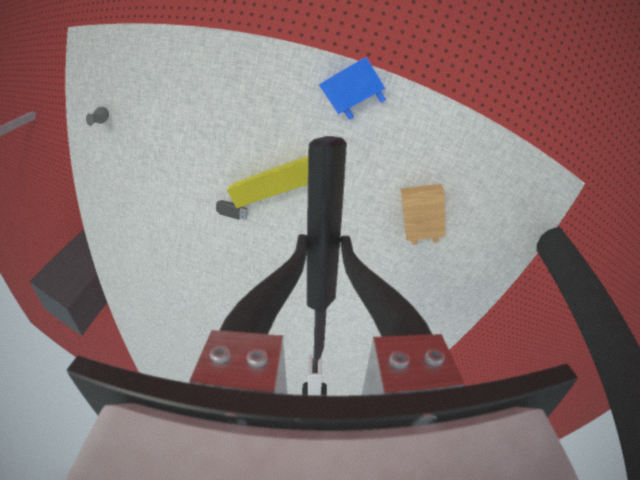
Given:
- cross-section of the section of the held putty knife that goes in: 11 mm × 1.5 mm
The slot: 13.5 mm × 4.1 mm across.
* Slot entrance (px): (315, 364)
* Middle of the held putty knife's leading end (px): (318, 359)
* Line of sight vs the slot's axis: 38 degrees
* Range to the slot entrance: 20.5 cm
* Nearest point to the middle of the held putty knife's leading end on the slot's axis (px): (315, 357)

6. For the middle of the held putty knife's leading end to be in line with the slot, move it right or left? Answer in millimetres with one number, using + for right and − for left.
-2.1

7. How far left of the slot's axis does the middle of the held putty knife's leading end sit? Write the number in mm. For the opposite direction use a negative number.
-2.1

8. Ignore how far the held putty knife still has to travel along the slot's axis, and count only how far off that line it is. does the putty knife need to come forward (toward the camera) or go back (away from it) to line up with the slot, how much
back, 2.1 mm

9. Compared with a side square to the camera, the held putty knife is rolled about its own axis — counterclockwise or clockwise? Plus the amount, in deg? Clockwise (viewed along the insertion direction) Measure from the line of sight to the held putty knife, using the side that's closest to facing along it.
Clockwise, 29 degrees

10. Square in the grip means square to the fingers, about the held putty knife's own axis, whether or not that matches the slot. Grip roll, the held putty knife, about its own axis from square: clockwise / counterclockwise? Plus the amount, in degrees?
Clockwise, 31 degrees

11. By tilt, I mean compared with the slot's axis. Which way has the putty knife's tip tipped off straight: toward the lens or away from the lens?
Away from the lens, by 2°.

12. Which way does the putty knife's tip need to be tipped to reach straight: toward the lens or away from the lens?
Toward the lens, by 2°.

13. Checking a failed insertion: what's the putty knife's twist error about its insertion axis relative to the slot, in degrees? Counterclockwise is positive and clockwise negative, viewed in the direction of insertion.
-31°

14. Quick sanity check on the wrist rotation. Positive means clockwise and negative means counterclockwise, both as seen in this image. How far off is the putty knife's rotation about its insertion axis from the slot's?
31°
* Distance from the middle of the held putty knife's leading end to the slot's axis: 3.0 mm
